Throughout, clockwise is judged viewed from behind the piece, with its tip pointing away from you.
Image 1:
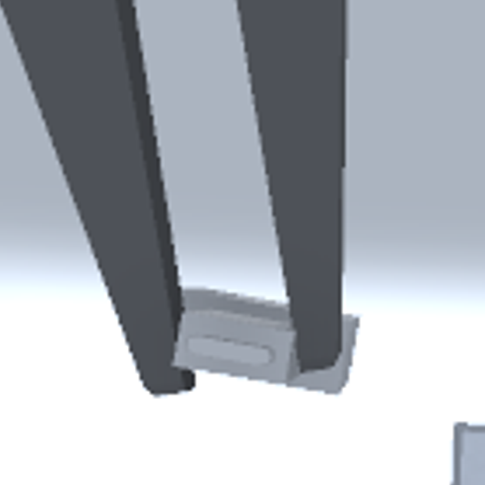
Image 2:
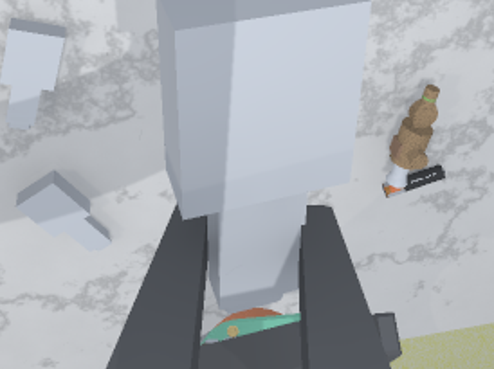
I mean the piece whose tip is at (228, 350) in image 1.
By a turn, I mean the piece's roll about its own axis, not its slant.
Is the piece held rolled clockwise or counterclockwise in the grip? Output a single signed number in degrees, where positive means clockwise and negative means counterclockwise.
-20

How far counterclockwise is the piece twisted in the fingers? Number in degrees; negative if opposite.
20
